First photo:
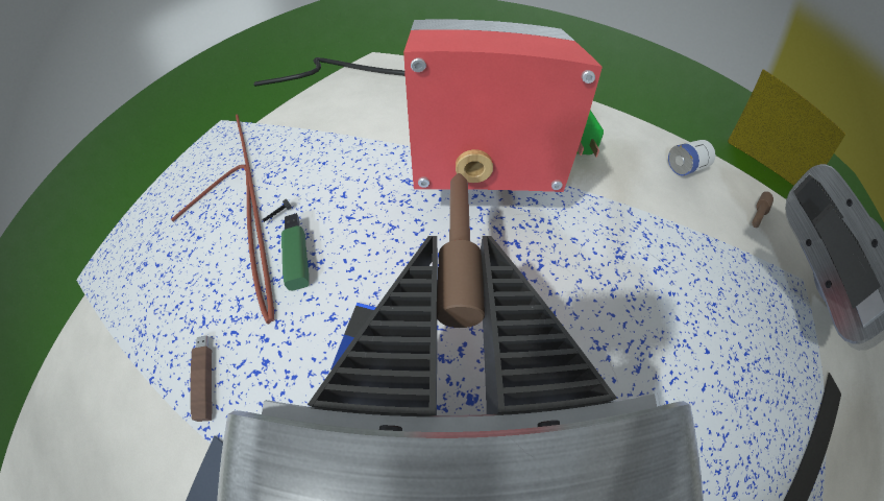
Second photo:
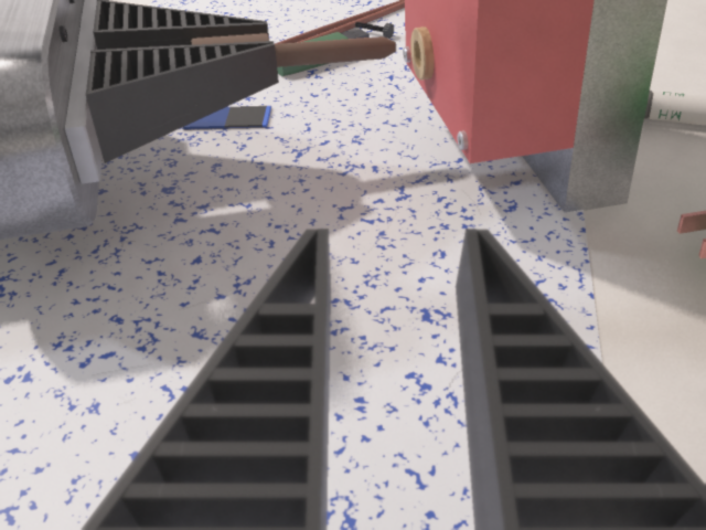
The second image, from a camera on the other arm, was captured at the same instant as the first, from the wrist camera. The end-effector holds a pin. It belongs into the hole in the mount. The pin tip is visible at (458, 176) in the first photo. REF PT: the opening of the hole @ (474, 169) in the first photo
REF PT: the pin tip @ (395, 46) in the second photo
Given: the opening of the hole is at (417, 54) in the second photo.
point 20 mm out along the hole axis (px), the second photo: (361, 61)
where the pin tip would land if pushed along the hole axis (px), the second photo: (411, 44)

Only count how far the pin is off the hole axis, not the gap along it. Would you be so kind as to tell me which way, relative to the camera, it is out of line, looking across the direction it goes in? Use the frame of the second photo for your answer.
Away from the camera
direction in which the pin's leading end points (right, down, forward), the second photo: [0.98, -0.11, 0.14]

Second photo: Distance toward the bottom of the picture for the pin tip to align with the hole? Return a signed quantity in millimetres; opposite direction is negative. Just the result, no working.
3.5

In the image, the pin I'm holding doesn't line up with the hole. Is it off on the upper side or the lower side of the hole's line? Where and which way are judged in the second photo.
upper
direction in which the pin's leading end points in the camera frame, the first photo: [0.03, -0.77, 0.64]
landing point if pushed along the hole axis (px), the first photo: (458, 168)
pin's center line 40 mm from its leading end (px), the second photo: (284, 55)
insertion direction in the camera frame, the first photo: [0.00, -0.80, 0.60]
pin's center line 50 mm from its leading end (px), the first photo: (460, 264)
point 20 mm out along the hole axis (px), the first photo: (477, 198)
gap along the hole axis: 5.9 mm

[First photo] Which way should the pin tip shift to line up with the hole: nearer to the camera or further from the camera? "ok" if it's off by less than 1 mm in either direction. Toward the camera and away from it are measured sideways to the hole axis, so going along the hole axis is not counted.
further

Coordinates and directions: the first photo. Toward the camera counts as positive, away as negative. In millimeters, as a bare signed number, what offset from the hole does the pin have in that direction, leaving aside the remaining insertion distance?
1.3
